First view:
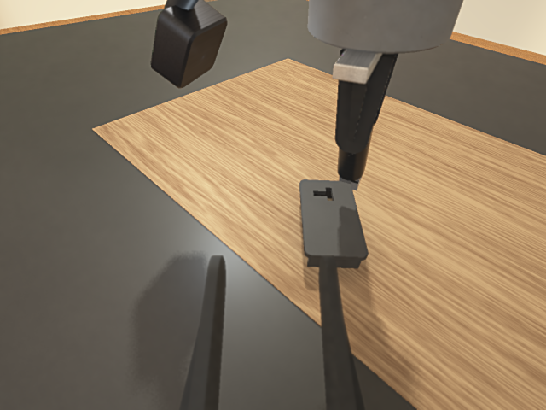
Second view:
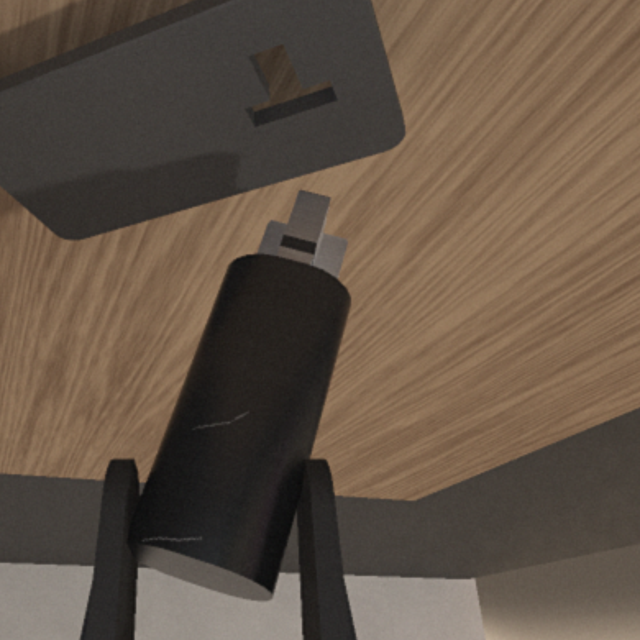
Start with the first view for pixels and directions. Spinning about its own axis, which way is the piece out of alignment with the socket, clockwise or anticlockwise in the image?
It's out clockwise.
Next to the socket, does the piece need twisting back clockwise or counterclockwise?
counterclockwise
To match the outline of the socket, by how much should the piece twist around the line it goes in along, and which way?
Anticlockwise, 24°.
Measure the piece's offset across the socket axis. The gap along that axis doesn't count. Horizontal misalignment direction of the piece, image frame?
right
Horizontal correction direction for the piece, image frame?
left
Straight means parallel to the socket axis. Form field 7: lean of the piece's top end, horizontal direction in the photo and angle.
Left, 5°
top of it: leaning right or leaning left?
left
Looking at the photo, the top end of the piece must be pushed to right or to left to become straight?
right
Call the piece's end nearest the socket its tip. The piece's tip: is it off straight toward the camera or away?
Away, by 18°.
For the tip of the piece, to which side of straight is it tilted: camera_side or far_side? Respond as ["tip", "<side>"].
["tip", "far_side"]
